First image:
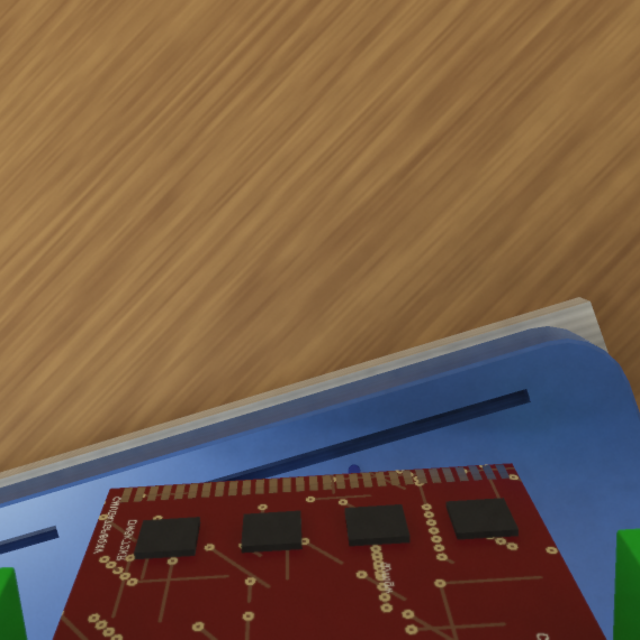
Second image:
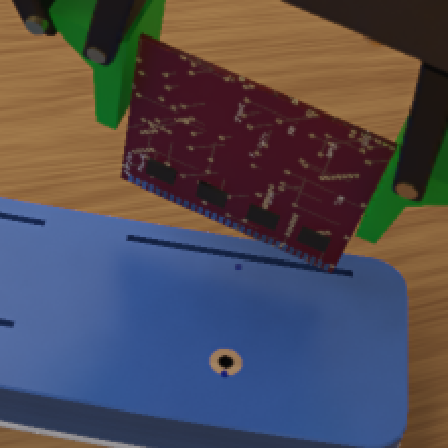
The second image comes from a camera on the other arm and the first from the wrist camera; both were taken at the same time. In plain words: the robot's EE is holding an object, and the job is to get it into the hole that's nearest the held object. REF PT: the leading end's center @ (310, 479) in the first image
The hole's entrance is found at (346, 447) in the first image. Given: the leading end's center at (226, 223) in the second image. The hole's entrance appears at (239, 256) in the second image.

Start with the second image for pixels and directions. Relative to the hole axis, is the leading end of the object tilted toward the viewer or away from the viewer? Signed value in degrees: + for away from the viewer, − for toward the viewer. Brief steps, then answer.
If it were straight, the object would be seen about 44° from end-on
It's seen about 28° from end-on
Its rear end leans 44 - 28 = 16° toward the viewer, so its leading end points away from the viewer
Answer: +16

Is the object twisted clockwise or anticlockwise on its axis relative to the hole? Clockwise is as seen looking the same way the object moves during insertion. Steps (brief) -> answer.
Across its leading end, its midline runs from (124, 177) to (329, 269)
Matched to the hole, that would run from (115, 201) to (336, 243)
So it's rolled about 15° clockwise
Answer: clockwise

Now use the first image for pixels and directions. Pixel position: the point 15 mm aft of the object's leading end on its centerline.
(314, 544)

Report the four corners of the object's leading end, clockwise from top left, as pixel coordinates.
(116, 487), (504, 462), (504, 472), (118, 496)

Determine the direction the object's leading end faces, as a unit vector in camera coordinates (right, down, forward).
[0.00, -0.23, 0.97]

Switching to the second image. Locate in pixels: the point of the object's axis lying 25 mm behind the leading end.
(240, 176)

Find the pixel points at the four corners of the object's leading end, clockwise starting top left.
(125, 175), (330, 266), (328, 271), (123, 180)

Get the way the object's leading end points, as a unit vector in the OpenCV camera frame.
[-0.09, 0.58, 0.81]

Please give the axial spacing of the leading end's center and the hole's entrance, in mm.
11.6

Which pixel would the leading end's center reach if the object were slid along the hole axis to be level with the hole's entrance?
(220, 252)

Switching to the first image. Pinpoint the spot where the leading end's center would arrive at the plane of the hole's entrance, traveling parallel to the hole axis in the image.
(316, 456)
